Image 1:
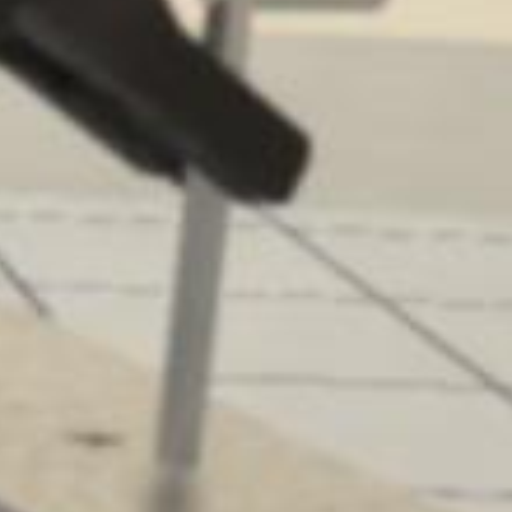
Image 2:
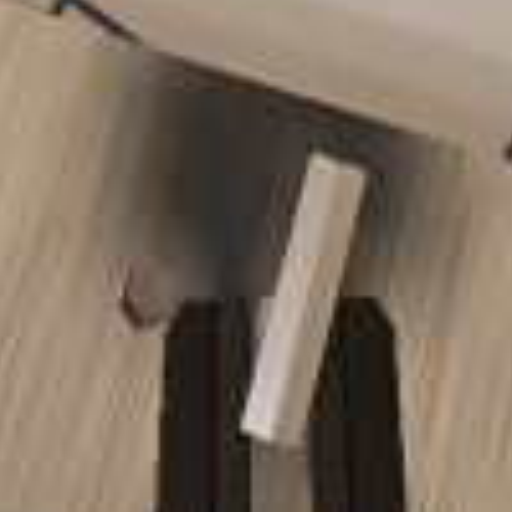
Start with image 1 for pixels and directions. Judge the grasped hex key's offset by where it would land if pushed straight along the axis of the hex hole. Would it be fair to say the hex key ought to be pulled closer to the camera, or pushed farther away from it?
pushed
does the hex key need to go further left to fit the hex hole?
yes
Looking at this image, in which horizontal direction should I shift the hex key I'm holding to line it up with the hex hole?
To the left.
